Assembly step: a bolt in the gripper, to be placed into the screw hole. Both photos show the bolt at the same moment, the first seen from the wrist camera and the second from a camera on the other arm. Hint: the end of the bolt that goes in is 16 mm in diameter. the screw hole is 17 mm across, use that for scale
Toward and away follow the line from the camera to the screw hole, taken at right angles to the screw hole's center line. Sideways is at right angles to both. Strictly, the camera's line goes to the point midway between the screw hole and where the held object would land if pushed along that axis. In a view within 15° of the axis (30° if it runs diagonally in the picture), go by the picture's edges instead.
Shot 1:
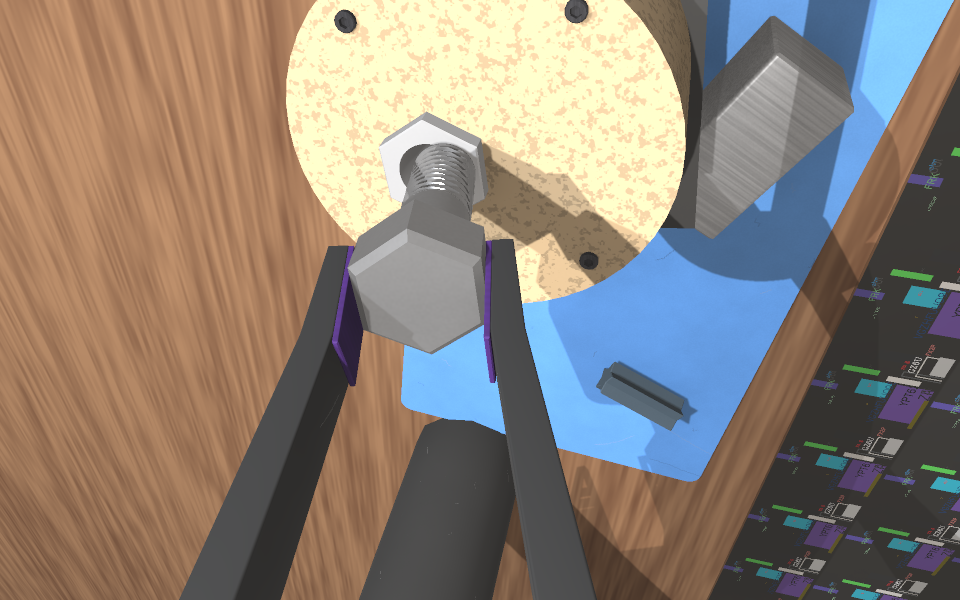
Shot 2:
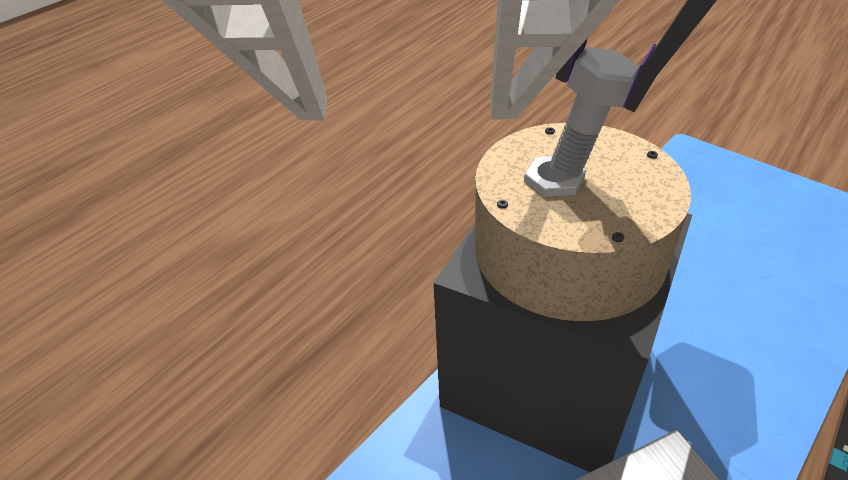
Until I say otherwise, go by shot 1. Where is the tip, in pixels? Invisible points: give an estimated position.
(444, 171)

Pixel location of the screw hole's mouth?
(431, 174)

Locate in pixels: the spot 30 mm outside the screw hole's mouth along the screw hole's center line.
(394, 244)

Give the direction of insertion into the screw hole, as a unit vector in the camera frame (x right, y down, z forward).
[0.23, -0.64, 0.73]

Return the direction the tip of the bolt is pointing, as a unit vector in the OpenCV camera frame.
[0.04, -0.57, 0.82]

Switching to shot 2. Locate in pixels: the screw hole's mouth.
(555, 171)

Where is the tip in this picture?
(565, 168)

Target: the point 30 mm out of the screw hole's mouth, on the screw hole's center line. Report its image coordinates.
(562, 116)

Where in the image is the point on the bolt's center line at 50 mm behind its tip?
(605, 74)

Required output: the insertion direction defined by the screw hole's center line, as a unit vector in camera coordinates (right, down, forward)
[0.04, 0.73, 0.69]

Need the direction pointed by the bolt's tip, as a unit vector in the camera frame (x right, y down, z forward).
[-0.17, 0.71, 0.69]

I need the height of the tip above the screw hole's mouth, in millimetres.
1.7 mm

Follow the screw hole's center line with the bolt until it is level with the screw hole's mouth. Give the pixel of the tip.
(564, 171)

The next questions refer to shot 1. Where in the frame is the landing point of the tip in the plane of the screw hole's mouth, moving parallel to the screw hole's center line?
(446, 168)

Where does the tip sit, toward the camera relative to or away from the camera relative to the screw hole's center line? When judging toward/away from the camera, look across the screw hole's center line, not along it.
Toward

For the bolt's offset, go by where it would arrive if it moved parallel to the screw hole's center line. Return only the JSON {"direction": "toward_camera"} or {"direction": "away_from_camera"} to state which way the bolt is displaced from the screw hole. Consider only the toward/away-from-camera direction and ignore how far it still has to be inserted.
{"direction": "toward_camera"}

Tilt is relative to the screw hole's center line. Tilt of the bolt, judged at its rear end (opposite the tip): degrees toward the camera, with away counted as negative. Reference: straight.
10°

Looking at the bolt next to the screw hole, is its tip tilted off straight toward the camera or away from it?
Its tip is tilted off away from the camera.

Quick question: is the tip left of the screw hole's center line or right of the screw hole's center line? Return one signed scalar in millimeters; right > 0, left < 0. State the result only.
2.6

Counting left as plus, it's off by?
-2.6 mm
